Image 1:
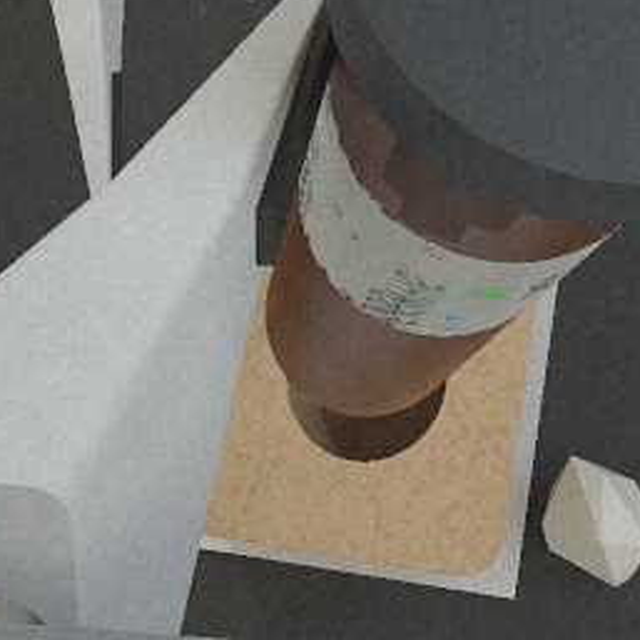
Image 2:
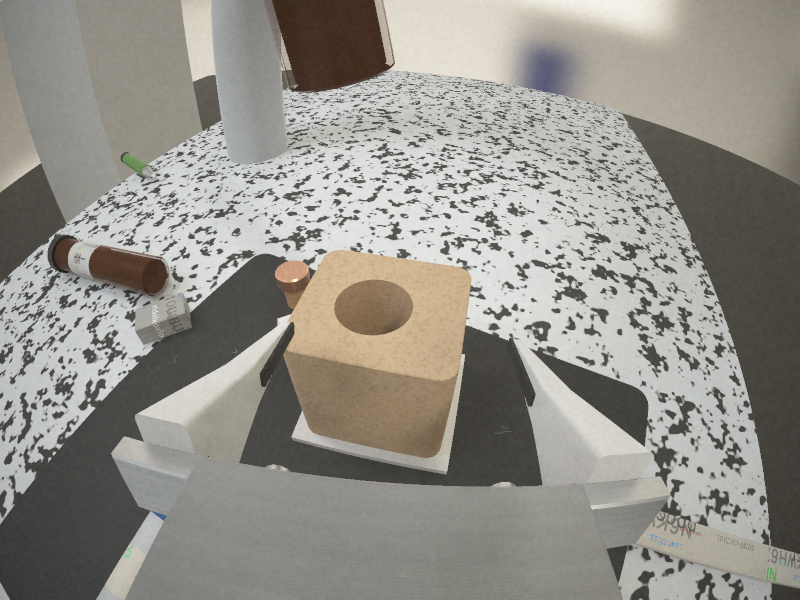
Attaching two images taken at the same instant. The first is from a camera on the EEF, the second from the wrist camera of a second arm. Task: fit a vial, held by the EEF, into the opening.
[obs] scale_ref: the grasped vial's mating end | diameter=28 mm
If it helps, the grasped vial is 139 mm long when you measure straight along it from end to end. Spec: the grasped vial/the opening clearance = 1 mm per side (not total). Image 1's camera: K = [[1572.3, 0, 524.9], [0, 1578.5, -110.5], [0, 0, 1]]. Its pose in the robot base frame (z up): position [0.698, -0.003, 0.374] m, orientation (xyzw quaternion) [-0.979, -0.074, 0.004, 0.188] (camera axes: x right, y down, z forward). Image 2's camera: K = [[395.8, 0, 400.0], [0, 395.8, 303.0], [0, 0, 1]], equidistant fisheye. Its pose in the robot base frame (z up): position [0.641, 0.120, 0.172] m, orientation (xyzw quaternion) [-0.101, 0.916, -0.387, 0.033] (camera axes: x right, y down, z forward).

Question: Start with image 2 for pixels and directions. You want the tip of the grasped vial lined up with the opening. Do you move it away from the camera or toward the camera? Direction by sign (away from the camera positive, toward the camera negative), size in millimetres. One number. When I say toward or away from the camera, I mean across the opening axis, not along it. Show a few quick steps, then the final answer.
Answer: Bottom at (342, 76), opening at (373, 305)
Gap along the axis ≈ 83.9 mm
Pushed straight in, it lands at (356, 308)
Its miss has a component of 1.8 px toward the camera
Scale that way ≈ 1.87 px/mm
Offset = 1.8 / 1.87 = 1.0 mm
Answer: +1.0
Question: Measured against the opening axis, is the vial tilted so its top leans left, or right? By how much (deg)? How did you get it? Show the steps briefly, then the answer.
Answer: Bottom at (342, 76)
10 mm back along its center line: (333, 40)
If it were straight, that would be at (340, 39)
The difference has a component of 7.4 px left
At about 4.03 px/mm, that's 7.4 / 4.03 = 1.8 mm
Its top leans asin(1.8 / 10) = 10° that way, so its bottom points right
Answer: 10° left
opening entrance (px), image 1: (367, 376)
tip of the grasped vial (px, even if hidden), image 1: (367, 310)
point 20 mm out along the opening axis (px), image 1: (358, 367)
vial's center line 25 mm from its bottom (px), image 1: (388, 275)
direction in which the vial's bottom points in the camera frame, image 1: [-0.20, 0.41, 0.89]
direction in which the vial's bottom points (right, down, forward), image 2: [0.16, 0.68, 0.72]
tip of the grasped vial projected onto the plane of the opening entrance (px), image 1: (400, 365)
